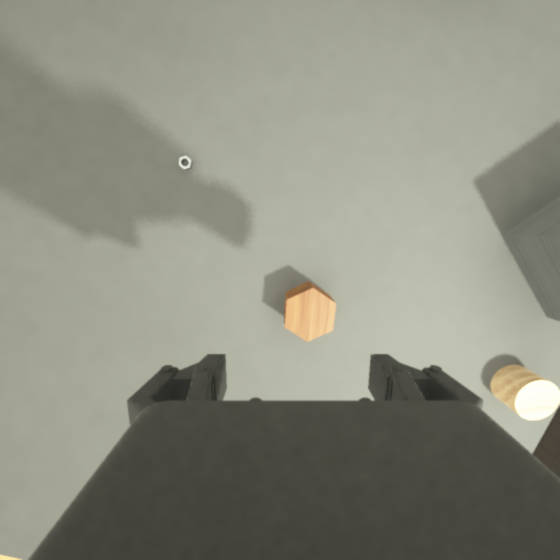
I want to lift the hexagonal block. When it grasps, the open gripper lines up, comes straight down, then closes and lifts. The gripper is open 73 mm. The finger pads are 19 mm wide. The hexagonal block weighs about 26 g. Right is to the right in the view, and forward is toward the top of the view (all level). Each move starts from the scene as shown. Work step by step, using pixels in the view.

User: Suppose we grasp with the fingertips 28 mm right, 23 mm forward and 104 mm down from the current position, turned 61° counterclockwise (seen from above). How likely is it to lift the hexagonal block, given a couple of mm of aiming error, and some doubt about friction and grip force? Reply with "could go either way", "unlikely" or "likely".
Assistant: Open fingertips: (300, 319) and (343, 249)
Their height above the table: 13 mm
Way in: a finger hits the hexagonal block at (310, 331).
Answer: unlikely

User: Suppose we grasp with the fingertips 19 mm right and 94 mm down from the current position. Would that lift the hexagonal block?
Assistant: Open fingertips: (269, 313) and (352, 312)
Their height above the table: 23 mm
Way in: clear.
The fingers overlap it by 6 mm from their tips.
Width at the pads: 42 mm
Once gripped, the pads press on it head-on.
Weight: about 26 g
Center of mass: (308, 310), 0 mm horizontally from the middle of where it's gripped
The pads can hold that.
Answer: Yes

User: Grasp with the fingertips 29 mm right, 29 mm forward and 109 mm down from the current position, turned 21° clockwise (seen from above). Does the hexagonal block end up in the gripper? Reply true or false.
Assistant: Open fingertips: (283, 262) and (357, 291)
Their height above the table: 8 mm
Way in: clear.
The fingers overlap it by 21 mm from their tips.
They meet a corner or a slope.
That's too steep for friction to hold.
Answer: false

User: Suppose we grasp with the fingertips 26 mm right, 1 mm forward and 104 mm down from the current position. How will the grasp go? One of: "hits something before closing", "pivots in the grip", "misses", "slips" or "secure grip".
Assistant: Open fingertips: (277, 308) and (357, 308)
Their height above the table: 13 mm
Way in: clear.
The fingers overlap it by 16 mm from their tips.
Width at the pads: 41 mm
Once gripped, the pads press on it head-on.
Weight: about 26 g
Center of mass: (308, 310), 1 mm horizontally from the middle of where it's gripped
The pads can hold that.
Answer: secure grip

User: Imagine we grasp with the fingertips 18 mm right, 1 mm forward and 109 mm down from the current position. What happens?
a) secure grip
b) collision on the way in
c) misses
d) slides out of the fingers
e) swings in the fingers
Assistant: Open fingertips: (268, 307) and (347, 307)
Their height above the table: 8 mm
Way in: clear.
The fingers overlap it by 21 mm from their tips.
Width at the pads: 42 mm
Once gripped, the pads press on it head-on.
Weight: about 26 g
Center of mass: (308, 310), 1 mm horizontally from the middle of where it's gripped
The pads can hold that.
Answer: a

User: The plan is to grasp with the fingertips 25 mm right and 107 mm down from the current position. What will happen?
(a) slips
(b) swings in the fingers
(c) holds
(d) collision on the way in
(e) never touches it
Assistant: Open fingertips: (276, 308) and (355, 308)
Their height above the table: 10 mm
Way in: clear.
The fingers overlap it by 19 mm from their tips.
Width at the pads: 41 mm
Once gripped, the pads press on it head-on.
Weight: about 26 g
Center of mass: (308, 310), 1 mm horizontally from the middle of where it's gripped
The pads can hold that.
Answer: c

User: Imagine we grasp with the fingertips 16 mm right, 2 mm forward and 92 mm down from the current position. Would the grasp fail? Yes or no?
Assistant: Open fingertips: (266, 311) and (350, 311)
Their height above the table: 25 mm
Way in: clear.
The fingers overlap it by 4 mm from their tips.
Width at the pads: 42 mm
Once gripped, the pads press on it head-on.
Weight: about 26 g
Center of mass: (308, 310), 2 mm horizontally from the middle of where it's gripped
The pads can hold that.
Answer: No

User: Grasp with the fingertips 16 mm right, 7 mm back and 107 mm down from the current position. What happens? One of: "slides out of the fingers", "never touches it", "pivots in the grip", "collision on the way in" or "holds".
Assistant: Open fingertips: (266, 315) and (345, 315)
Their height above the table: 10 mm
Way in: clear.
The fingers overlap it by 18 mm from their tips.
Width at the pads: 42 mm
Once gripped, the pads press on it head-on.
Weight: about 26 g
Center of mass: (308, 310), 7 mm horizontally from the middle of where it's gripped
The pads can hold that.
Answer: holds
